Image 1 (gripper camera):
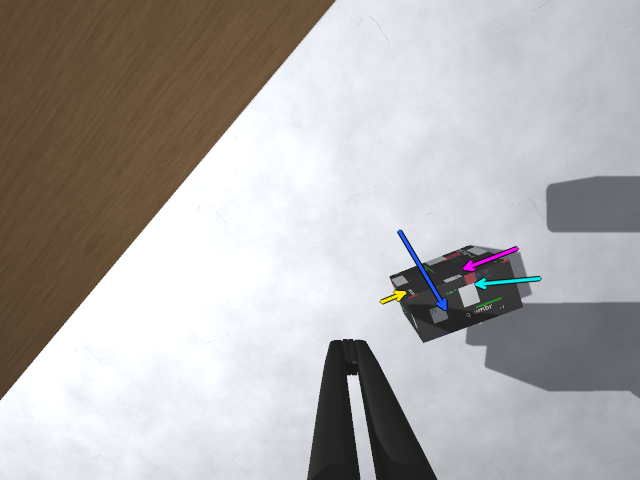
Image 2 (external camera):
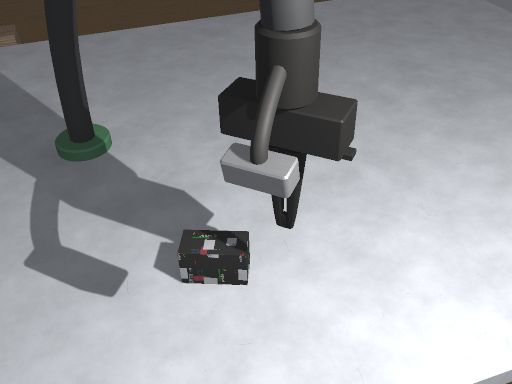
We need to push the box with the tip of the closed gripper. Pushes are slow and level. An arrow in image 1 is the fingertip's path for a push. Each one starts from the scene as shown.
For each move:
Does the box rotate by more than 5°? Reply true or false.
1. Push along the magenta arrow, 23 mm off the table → true
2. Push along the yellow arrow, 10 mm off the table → false
